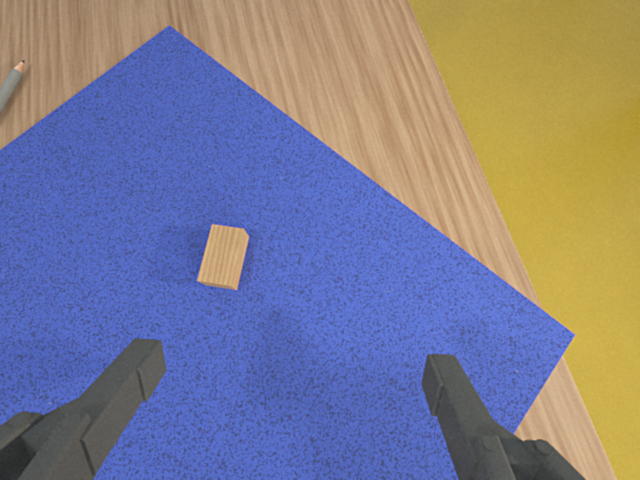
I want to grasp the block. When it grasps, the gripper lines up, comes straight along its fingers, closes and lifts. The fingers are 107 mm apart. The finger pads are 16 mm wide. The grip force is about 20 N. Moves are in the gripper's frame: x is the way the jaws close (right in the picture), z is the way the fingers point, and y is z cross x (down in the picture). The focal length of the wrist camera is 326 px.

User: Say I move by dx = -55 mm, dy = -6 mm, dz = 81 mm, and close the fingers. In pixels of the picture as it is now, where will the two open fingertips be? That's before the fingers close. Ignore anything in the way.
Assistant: (137, 253) and (304, 261)

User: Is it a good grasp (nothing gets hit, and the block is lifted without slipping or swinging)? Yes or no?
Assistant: Yes
